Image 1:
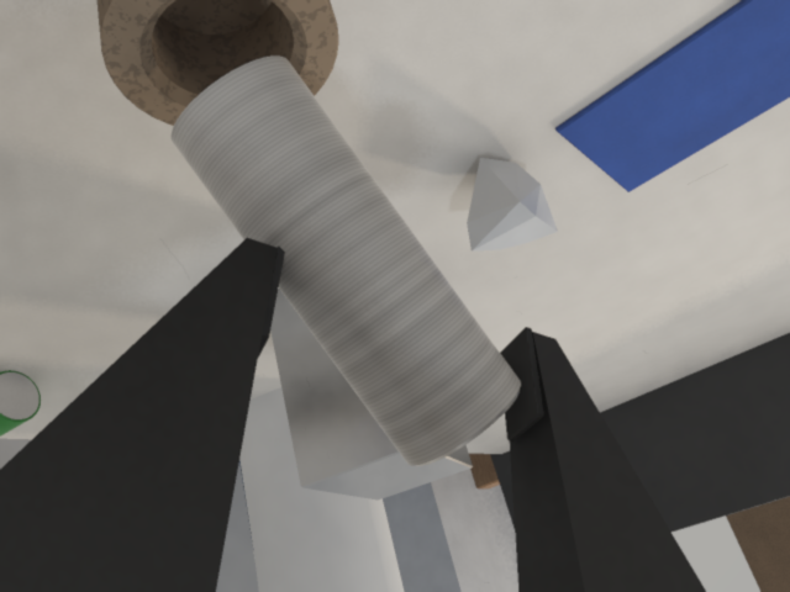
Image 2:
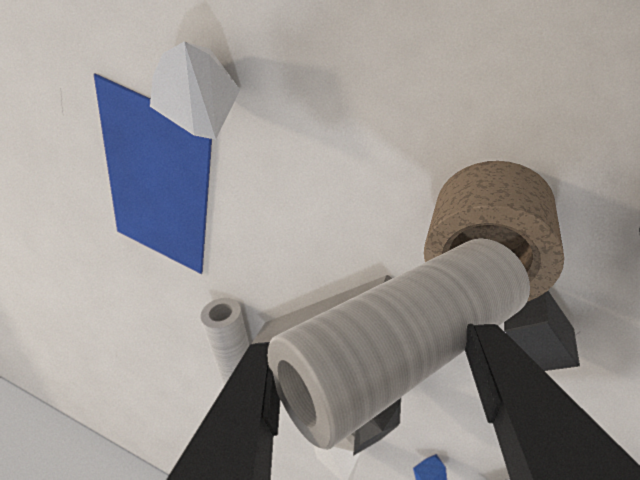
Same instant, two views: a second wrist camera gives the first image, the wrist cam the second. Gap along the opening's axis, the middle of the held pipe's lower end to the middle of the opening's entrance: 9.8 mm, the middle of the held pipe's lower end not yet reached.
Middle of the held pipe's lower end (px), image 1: (232, 103)
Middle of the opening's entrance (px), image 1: (226, 55)
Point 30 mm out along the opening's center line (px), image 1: (254, 193)
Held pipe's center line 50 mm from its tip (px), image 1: (406, 342)
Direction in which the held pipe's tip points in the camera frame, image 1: [-0.59, -0.81, -0.02]
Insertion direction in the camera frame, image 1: [-0.25, -0.87, 0.43]
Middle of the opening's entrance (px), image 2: (488, 260)
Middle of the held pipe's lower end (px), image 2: (488, 277)
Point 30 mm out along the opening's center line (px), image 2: (484, 334)
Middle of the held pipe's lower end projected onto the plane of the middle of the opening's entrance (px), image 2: (489, 256)
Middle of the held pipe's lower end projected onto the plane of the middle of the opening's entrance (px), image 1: (223, 62)
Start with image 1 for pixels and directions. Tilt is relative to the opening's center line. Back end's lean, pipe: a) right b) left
a
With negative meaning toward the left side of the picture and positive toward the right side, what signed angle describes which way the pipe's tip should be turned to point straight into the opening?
+24°
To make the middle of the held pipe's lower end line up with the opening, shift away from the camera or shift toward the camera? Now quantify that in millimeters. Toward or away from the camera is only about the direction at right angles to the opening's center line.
Toward, 1.5 mm
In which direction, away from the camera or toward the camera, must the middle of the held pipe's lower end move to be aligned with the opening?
Toward
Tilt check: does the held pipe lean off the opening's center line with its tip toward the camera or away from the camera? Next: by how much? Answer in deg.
Toward, 23°
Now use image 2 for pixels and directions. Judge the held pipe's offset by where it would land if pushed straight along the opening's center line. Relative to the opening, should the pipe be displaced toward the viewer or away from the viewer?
Away from the viewer
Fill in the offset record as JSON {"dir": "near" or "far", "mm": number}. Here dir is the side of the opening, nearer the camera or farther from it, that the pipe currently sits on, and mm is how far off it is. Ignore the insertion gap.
{"dir": "near", "mm": 1.6}
